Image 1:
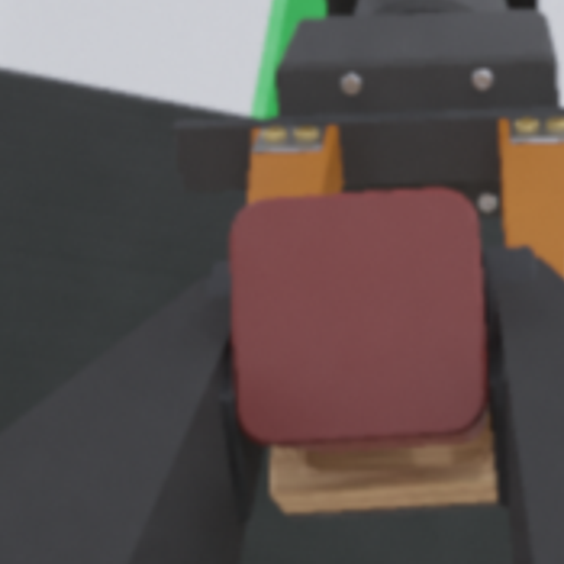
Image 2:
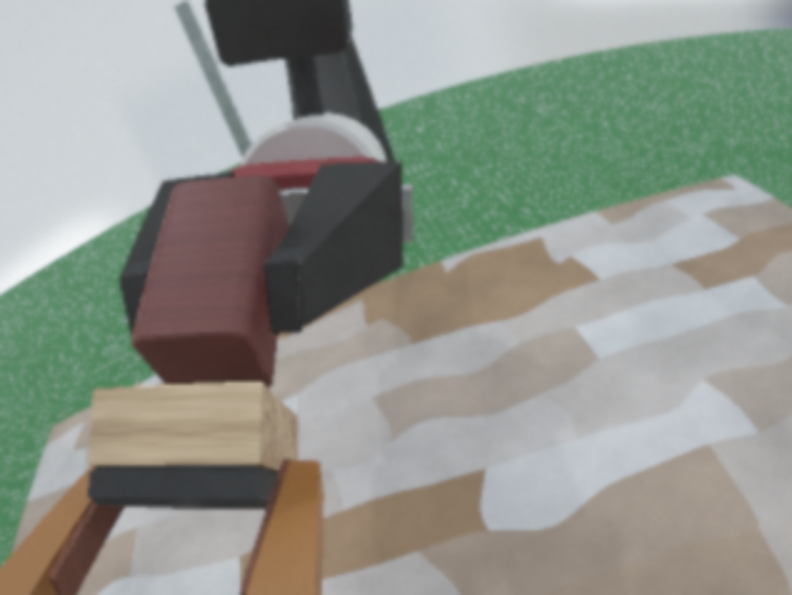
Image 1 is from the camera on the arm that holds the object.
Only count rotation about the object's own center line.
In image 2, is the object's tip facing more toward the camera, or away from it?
Toward
